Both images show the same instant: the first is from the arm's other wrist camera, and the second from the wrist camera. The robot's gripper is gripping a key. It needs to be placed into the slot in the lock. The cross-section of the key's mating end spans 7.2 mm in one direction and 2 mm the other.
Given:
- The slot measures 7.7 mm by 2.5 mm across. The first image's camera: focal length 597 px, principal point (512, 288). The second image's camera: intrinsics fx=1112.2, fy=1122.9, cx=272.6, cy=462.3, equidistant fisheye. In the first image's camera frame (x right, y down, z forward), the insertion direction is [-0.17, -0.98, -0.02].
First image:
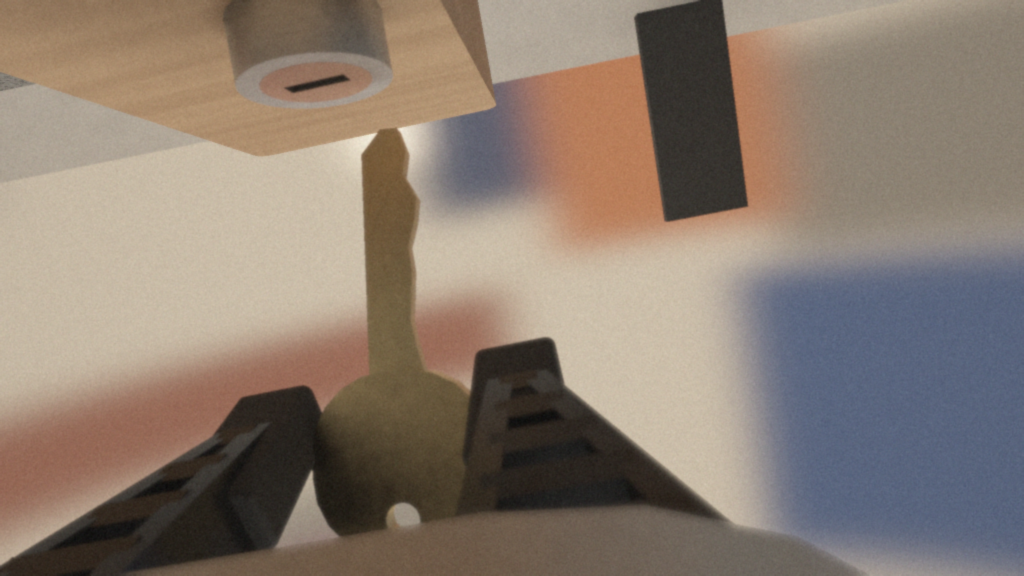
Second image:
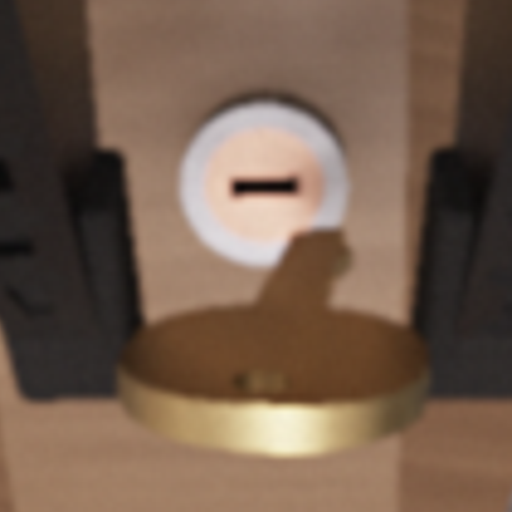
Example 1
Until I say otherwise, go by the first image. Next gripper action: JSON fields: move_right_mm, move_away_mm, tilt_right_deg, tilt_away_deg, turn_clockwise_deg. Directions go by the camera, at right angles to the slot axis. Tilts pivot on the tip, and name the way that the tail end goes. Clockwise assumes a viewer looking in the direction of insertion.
{"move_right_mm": -7.7, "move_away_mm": -1.0, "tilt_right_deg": 8, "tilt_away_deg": 4, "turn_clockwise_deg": -1}
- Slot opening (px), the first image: (317, 83)
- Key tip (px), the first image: (390, 131)
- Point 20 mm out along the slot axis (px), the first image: (346, 246)
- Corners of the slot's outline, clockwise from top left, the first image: (282, 87), (343, 73), (351, 79), (292, 93)
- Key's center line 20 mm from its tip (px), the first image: (397, 289)
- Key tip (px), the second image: (328, 235)
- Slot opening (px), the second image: (264, 186)
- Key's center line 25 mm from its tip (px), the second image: (301, 304)
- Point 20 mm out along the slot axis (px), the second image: (255, 251)
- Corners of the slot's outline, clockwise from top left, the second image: (229, 176), (299, 175), (299, 197), (230, 198)
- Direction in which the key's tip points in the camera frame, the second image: [0.14, -0.42, 0.90]
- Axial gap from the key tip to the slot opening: 6.5 mm
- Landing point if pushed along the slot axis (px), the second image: (328, 215)
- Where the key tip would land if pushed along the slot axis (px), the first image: (381, 79)
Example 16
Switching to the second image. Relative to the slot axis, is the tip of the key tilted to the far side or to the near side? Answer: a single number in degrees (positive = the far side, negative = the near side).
6
